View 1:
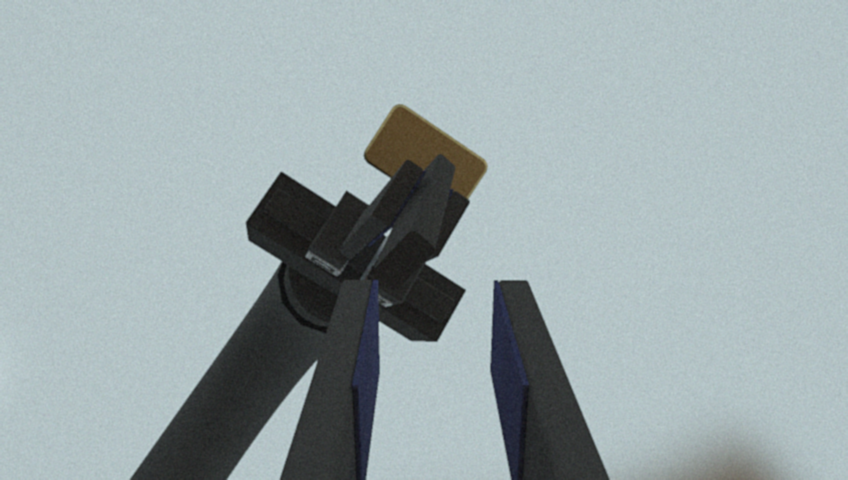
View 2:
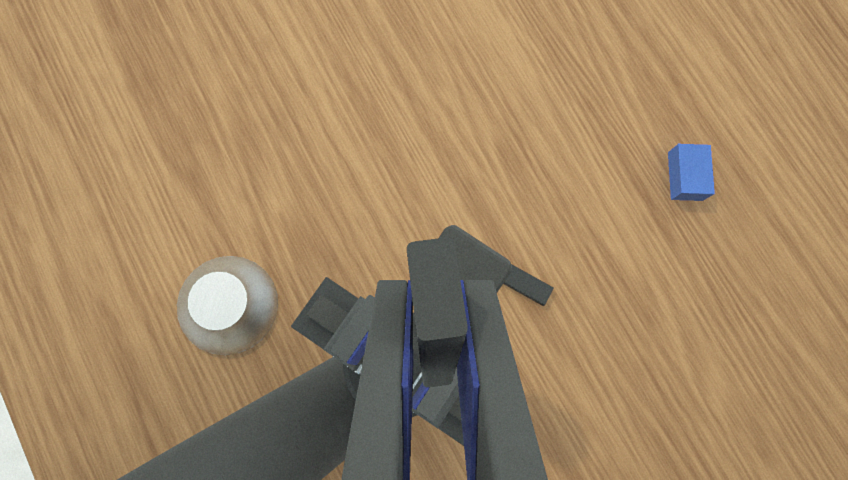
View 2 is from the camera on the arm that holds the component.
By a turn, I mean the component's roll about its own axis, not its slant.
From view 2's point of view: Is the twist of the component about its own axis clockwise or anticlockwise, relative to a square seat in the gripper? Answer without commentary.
Anticlockwise

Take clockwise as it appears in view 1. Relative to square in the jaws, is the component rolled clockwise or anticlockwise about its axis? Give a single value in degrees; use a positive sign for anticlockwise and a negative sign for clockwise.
-7

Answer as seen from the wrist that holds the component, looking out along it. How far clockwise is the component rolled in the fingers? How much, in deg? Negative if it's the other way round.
-7

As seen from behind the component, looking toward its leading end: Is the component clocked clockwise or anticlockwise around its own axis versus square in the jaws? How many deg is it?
7° anticlockwise

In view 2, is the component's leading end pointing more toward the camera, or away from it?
Away
